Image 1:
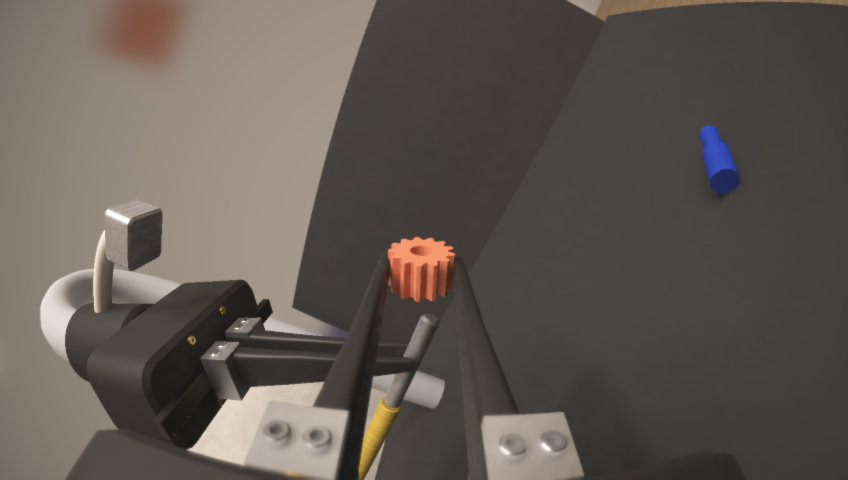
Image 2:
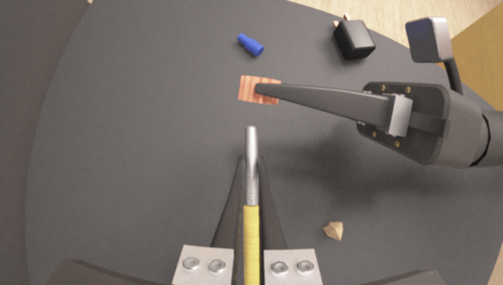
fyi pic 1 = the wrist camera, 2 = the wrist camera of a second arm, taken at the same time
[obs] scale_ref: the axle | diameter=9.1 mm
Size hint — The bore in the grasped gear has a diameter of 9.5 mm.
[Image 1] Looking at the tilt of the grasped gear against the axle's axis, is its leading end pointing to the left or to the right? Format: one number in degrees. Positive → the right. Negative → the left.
17
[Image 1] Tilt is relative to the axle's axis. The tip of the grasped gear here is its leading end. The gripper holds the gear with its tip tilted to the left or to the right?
The tip is tilted to the right.
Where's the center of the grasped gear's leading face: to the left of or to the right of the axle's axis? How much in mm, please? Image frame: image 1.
left, 10 mm
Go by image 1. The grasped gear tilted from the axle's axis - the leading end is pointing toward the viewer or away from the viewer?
away
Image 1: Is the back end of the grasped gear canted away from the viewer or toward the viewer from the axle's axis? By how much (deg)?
toward, 11°
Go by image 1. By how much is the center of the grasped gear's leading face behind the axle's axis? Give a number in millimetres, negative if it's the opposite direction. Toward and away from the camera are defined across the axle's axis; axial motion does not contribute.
-6
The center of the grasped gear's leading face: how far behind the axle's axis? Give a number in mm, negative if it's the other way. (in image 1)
-6
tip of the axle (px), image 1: (431, 317)
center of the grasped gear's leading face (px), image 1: (420, 284)
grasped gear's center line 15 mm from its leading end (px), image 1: (421, 252)
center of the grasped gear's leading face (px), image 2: (257, 101)
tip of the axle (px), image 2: (251, 126)
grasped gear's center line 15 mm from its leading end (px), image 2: (260, 79)
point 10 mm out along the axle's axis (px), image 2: (251, 112)
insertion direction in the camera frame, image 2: [0.00, 1.00, -0.08]
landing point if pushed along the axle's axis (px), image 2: (257, 123)
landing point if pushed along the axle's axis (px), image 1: (407, 313)
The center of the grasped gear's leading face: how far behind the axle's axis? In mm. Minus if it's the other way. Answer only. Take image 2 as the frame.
-11
